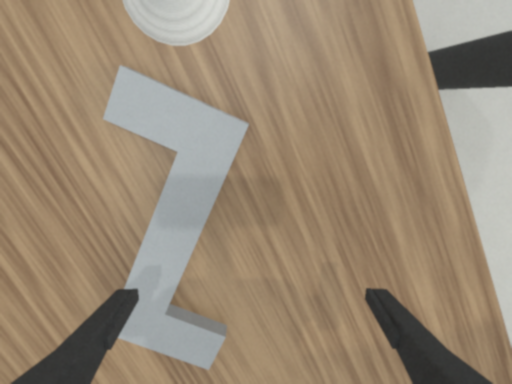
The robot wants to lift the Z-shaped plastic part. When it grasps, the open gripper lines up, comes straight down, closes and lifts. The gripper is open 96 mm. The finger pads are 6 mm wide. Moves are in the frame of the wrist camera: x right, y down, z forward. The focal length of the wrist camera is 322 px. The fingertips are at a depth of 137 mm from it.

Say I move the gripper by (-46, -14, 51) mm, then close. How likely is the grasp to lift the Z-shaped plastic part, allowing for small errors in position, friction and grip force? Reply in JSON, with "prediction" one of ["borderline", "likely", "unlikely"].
{"prediction": "borderline"}
